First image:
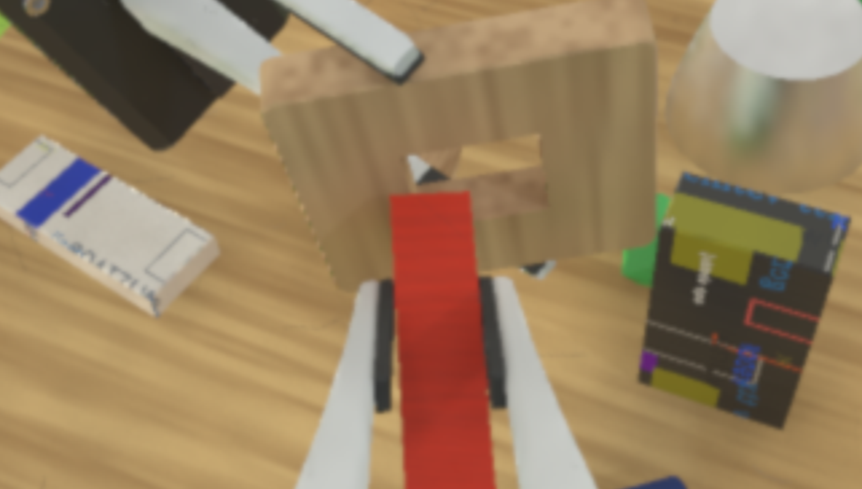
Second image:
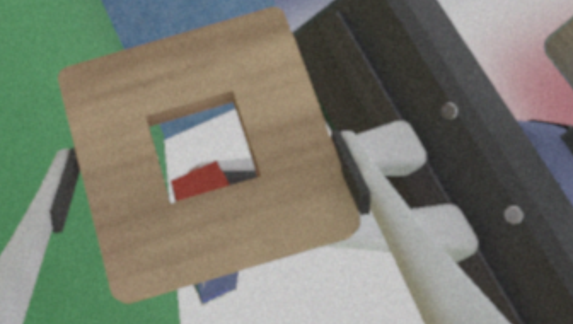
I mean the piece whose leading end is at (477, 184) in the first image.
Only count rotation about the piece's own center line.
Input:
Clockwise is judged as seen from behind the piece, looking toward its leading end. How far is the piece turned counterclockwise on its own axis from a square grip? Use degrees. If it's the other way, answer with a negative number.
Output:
12.9
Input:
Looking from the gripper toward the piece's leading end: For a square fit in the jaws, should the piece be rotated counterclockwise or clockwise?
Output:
Clockwise
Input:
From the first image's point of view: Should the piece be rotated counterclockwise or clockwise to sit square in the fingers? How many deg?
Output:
Counterclockwise, 12.9°
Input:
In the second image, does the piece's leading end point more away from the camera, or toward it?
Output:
Away
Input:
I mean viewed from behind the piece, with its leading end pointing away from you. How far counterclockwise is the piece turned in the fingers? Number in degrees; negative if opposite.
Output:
12.9
